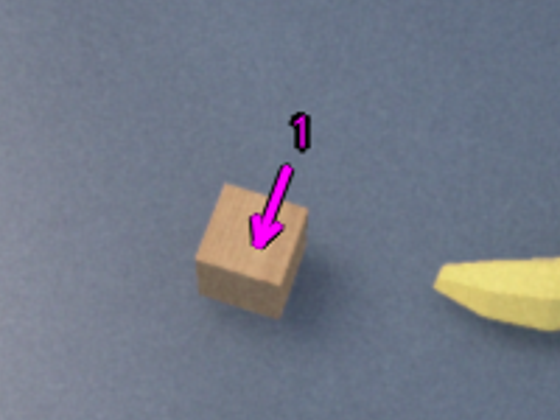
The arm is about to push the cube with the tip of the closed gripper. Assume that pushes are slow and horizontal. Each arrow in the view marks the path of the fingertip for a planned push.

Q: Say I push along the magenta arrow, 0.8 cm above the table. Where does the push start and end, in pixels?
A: From (287, 169) to (259, 243)

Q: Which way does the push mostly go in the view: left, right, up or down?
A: down

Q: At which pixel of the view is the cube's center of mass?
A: (252, 252)

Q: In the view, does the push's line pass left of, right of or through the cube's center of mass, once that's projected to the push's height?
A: Through it

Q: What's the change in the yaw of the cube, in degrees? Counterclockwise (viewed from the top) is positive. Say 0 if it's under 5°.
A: 0
